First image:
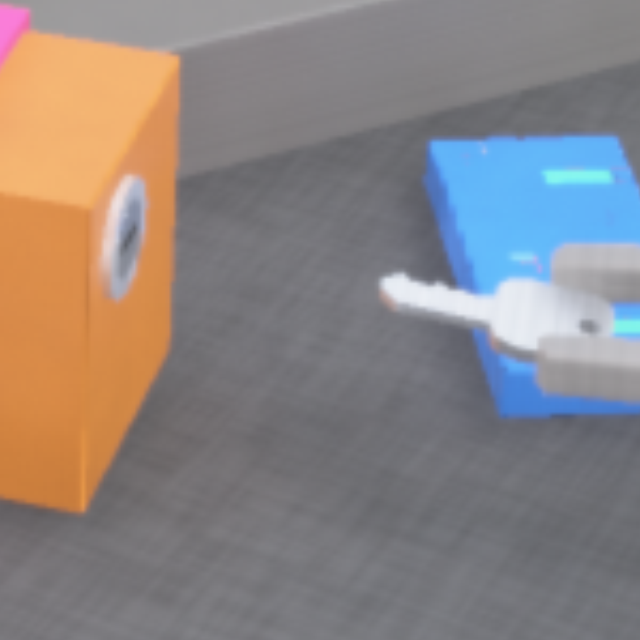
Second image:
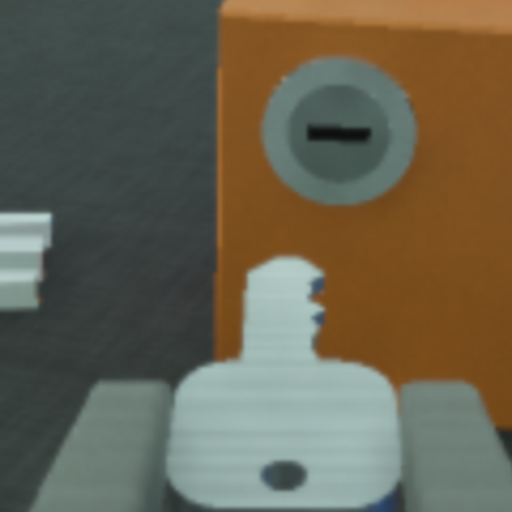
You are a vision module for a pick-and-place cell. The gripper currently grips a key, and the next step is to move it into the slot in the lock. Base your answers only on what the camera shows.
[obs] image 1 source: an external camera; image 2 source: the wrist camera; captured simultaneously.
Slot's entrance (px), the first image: (128, 238)
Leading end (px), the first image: (380, 287)
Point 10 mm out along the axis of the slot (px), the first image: (183, 248)
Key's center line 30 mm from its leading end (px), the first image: (554, 326)
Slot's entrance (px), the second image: (338, 134)
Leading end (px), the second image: (288, 266)
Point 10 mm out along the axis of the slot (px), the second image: (333, 159)
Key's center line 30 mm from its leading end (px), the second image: (284, 445)
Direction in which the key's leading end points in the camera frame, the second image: [0.00, -0.52, 0.85]
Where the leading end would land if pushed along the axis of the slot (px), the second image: (322, 128)
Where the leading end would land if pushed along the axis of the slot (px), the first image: (124, 242)
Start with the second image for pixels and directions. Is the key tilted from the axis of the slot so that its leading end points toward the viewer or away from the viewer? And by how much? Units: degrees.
Toward, 6°
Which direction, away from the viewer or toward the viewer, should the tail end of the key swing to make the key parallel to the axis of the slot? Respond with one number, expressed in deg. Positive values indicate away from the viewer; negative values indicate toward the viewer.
-6
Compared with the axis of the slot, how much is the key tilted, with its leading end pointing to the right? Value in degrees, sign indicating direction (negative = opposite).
-7
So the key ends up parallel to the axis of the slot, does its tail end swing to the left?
Yes
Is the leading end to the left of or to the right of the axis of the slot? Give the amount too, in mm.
Left, 2.4 mm
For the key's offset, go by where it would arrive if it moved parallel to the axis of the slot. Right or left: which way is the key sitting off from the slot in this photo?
left
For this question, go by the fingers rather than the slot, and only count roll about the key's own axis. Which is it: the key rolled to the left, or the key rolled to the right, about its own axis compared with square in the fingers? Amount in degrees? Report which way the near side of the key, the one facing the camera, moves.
0°
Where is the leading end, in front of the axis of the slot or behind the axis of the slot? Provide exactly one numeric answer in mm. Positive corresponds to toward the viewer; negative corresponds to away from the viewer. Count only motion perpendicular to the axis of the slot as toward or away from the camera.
+0.2
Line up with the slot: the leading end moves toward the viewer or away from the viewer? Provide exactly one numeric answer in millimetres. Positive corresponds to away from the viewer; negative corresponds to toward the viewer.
+0.2
